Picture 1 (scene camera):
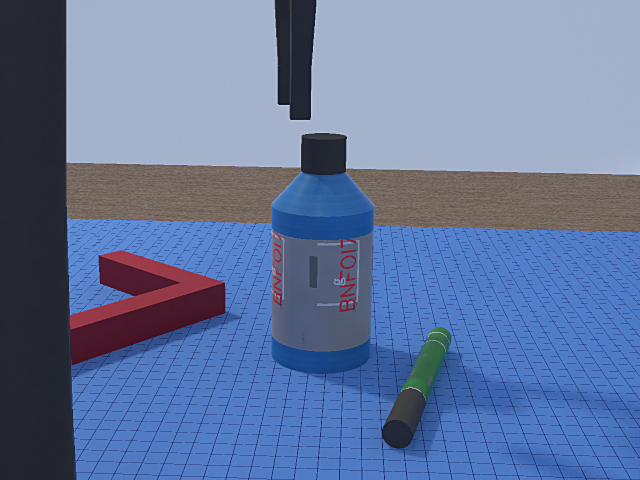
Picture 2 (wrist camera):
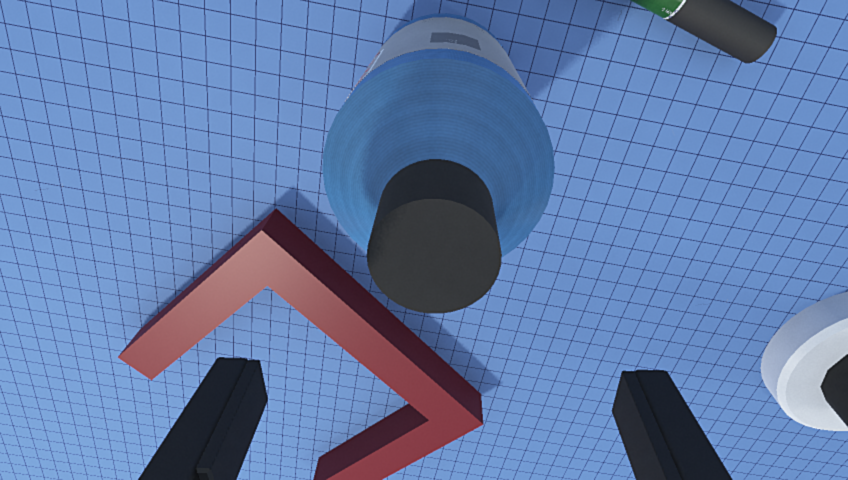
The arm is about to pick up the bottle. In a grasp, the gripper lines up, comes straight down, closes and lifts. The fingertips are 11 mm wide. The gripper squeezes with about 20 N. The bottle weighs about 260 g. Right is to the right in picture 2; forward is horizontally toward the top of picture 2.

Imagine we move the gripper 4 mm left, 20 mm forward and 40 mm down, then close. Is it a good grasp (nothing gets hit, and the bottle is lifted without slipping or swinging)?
Yes

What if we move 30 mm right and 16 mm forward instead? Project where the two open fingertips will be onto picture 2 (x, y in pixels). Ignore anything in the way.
(411, 319) and (800, 330)
